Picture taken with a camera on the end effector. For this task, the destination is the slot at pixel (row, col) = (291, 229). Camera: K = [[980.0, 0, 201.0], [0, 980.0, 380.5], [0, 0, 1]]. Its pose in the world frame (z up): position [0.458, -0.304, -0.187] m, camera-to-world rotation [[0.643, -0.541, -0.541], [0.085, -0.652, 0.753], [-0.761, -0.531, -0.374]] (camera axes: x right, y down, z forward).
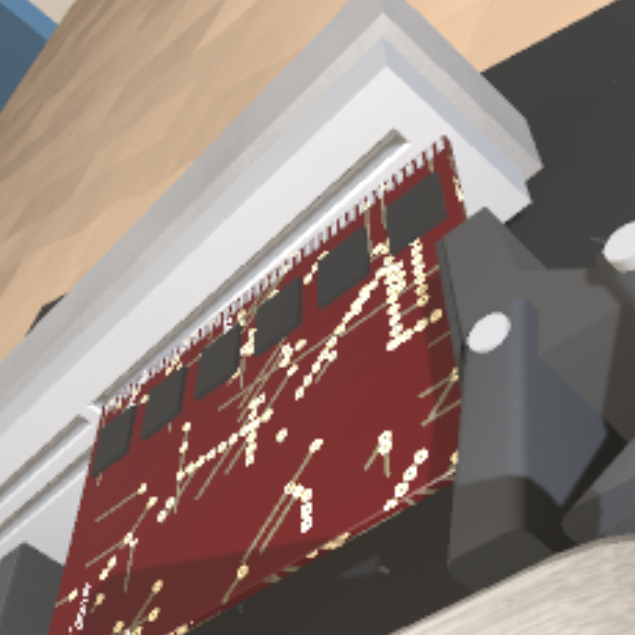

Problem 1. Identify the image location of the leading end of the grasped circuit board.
[255, 289]
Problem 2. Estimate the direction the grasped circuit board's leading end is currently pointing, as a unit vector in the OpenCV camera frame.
[0.08, -0.65, 0.75]
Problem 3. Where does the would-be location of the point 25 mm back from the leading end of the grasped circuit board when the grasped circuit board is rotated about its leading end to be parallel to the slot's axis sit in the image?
[248, 379]
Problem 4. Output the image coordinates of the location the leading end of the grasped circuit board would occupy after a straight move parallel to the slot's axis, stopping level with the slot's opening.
[257, 263]
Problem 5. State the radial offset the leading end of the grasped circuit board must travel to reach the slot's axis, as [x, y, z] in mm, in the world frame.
[-8.3, 0.0, -0.5]
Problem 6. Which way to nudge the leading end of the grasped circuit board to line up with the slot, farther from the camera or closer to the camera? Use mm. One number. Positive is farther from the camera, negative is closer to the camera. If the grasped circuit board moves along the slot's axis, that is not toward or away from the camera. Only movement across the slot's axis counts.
6.9
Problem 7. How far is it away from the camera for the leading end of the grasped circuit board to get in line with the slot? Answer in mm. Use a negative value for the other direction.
6.9
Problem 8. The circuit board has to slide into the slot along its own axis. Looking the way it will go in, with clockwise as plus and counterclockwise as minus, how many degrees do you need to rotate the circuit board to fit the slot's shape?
-3°
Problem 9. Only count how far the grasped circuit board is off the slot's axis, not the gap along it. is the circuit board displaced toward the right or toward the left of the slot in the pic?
toward the right
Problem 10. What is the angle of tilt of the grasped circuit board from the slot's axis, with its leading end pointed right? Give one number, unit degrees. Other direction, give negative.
0
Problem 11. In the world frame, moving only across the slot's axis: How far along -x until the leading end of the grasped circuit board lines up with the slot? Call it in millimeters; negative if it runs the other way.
8.3
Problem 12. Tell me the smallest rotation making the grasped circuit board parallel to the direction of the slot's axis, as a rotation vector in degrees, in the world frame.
[0, 0, 0]
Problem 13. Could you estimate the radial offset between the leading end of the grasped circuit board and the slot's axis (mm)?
8.3
